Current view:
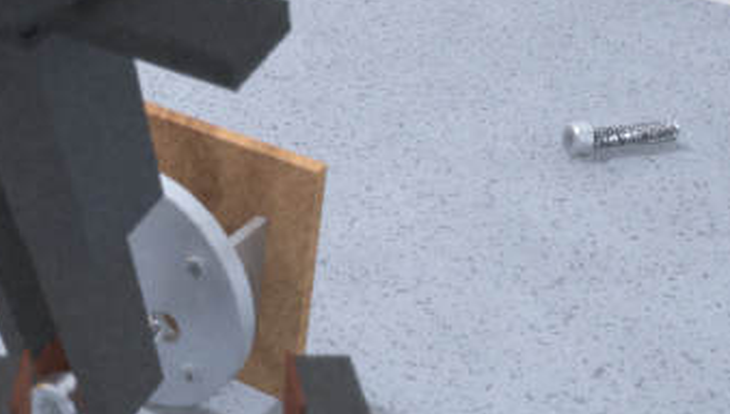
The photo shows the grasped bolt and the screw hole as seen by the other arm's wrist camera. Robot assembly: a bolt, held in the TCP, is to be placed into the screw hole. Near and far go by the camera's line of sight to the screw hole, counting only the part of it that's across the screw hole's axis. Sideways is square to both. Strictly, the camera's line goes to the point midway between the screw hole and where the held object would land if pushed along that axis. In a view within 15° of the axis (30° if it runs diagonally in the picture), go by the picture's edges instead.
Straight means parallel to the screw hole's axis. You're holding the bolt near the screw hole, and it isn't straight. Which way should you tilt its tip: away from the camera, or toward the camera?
toward
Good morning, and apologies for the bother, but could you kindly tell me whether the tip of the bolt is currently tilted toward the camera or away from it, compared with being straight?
Away
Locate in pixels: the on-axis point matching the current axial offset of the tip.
(149,339)
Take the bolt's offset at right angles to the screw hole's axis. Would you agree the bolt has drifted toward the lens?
Yes
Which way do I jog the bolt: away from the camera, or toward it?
away
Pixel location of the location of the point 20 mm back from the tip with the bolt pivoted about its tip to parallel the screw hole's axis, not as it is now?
(99,368)
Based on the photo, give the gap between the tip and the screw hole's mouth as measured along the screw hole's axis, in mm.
6.1
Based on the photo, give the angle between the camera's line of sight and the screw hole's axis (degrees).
49
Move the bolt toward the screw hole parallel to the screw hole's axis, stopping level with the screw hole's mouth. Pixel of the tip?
(164,315)
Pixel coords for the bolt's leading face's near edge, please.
(159,319)
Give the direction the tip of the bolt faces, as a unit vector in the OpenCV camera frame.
[0.50, -0.40, 0.77]
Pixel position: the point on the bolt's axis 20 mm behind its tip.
(105,364)
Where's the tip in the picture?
(149,327)
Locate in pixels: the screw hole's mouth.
(164,327)
